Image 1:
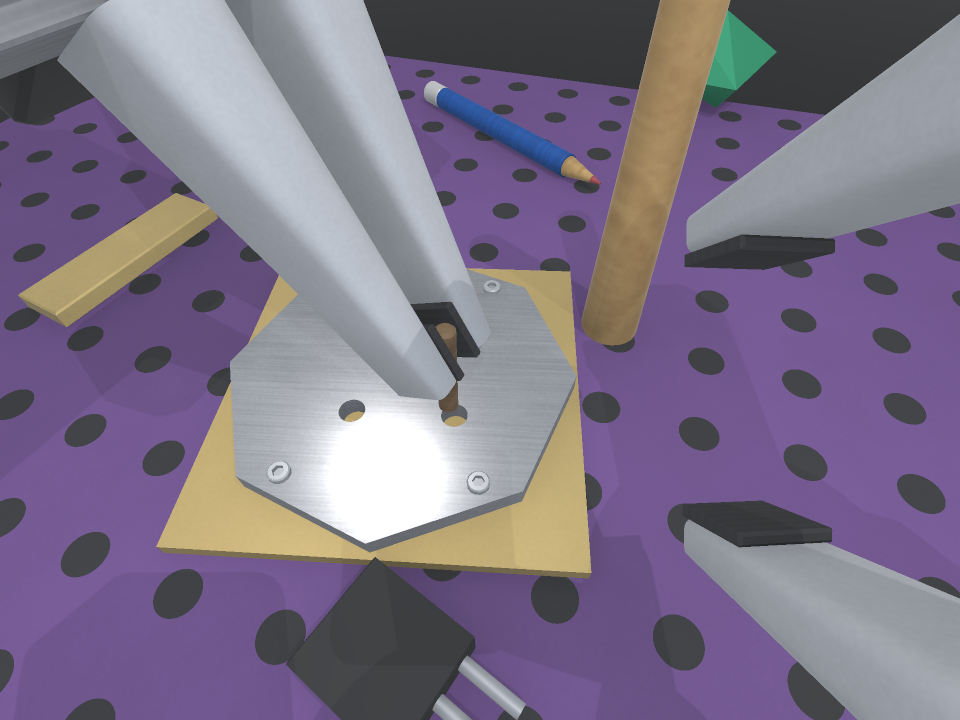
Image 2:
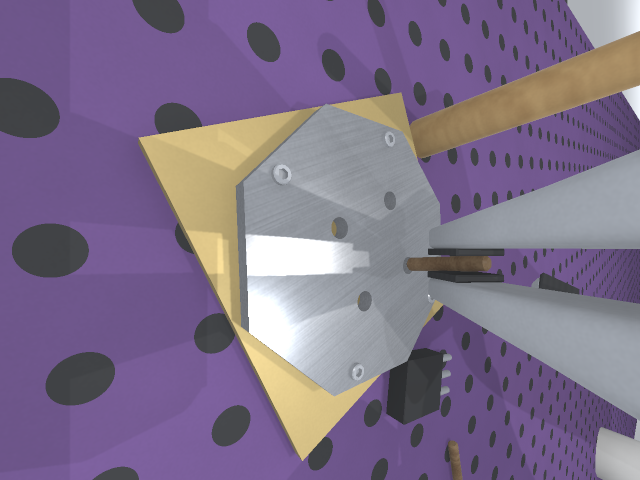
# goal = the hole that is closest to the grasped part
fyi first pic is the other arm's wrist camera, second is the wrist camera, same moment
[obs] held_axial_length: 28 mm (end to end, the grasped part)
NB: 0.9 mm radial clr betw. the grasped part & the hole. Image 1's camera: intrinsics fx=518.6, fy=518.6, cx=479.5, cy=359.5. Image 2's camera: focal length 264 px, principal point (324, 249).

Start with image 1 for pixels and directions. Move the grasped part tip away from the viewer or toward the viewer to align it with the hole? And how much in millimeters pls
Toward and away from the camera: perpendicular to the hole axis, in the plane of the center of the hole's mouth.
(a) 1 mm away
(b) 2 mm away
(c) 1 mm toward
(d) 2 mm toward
d
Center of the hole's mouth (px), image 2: (408, 265)
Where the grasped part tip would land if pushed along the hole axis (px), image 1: (449, 410)
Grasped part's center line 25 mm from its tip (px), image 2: (478, 263)
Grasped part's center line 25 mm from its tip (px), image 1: (445, 337)
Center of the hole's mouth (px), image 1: (454, 415)
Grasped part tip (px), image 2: (409, 264)
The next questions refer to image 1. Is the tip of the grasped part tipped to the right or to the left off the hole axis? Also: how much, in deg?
Left, 2 deg
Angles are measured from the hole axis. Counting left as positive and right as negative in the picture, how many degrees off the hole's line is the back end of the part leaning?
-2°
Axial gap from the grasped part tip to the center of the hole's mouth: 2 mm
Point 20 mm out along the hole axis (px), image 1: (449, 367)
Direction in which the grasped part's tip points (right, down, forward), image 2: [-0.60, 0.05, 0.80]
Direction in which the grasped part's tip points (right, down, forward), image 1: [-0.01, 0.67, 0.74]
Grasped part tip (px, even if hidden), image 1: (448, 406)
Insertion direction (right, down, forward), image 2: [-0.60, -0.01, 0.80]
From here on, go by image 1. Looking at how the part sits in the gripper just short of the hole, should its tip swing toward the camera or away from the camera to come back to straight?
Its tip should swing 3° away from the camera.
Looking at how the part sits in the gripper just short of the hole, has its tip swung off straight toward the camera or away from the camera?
Its tip has swung 3° toward the camera.
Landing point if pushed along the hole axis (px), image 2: (405, 263)
